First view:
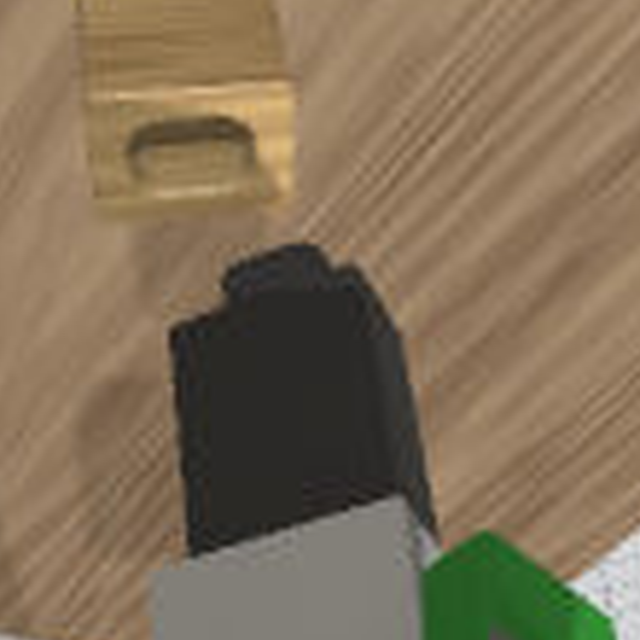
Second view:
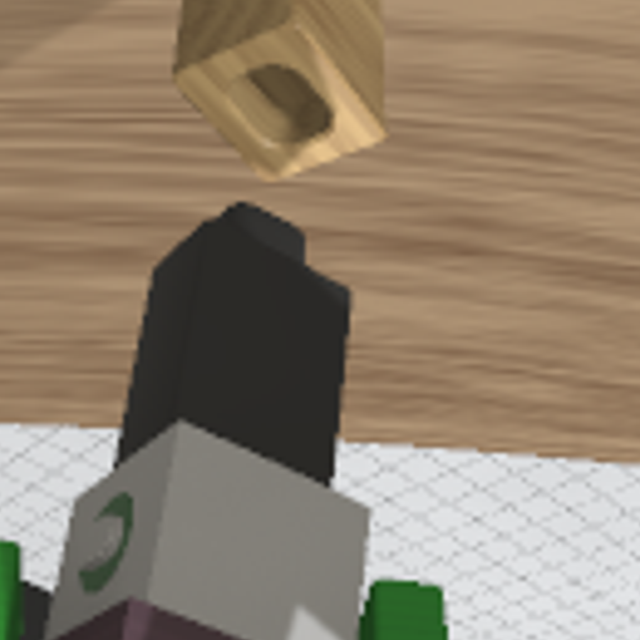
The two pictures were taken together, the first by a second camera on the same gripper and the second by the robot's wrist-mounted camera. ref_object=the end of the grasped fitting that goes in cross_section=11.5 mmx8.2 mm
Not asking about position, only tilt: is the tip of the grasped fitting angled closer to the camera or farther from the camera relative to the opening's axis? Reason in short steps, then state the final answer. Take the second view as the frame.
Tip at x=259, y=231
50 mm back along its center line: x=202, y=600
If it were straight, that would be at x=226, y=595
The difference has a component of 7.6 px farther from the camera
At about 4.13 px/mm, that's 7.6 / 4.13 = 1.8 mm
Its back end leans asin(1.8 / 50) = 2° that way, so its tip points closer to the camera
Final answer: Closer

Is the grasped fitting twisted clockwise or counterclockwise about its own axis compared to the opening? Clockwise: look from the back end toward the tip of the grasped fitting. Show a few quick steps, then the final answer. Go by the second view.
Across its tip, its midline runs from x=221, y=211 to x=295, y=249
Matched to the opening, that would run from x=234, y=204 to x=282, y=256
So it's rolled about 24° counterclockwise
Final answer: Counterclockwise

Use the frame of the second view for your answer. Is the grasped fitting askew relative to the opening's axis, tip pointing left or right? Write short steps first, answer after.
Tip at x=259, y=231
50 mm back along its center line: x=202, y=600
If it were straight, that would be at x=226, y=595
The difference has a component of 23.7 px left
At about 9.58 px/mm, that's 23.7 / 9.58 = 2.5 mm
Its back end leans asin(2.5 / 50) = 3° that way, so its tip points right
Final answer: Right

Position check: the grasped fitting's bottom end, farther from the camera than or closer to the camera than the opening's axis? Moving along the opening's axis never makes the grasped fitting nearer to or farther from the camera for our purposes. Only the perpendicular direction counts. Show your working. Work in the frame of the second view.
The second view: tip at x=259, y=231, opening at x=280, y=108
The first view: tip at x=277, y=273, opening at x=192, y=157
Let g be the gap along the axis, d the offset away from the second view's camera, and s the offset to the right in the second view
s ≈ -1.6 mm
In the second view it looks 15.4 mm out along the axis: 0.68 g + 0.73 d + 0.01 s = 15.4
In the first view it looks 7.5 mm across the axis (right is positive): 0.79 d + 0.61 s = 7.5
Solving: g = 11.2 mm, d = 10.7 mm
Final answer: Farther
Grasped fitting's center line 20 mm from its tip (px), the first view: x=300, y=427
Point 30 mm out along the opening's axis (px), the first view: x=216, y=367
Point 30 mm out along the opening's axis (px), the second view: x=268, y=296
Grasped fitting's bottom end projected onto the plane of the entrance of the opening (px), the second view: x=263, y=168
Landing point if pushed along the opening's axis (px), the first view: x=266, y=203

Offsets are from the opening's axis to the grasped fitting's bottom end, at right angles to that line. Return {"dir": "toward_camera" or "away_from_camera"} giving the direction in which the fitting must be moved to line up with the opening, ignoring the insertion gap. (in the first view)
{"dir": "toward_camera"}

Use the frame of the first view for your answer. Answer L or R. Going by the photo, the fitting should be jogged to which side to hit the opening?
L

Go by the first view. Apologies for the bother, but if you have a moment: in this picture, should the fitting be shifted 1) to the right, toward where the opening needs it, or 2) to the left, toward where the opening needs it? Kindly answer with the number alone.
2

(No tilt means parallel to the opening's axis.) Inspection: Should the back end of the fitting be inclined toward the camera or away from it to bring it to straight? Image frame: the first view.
The back end should be inclined 4° toward the camera.
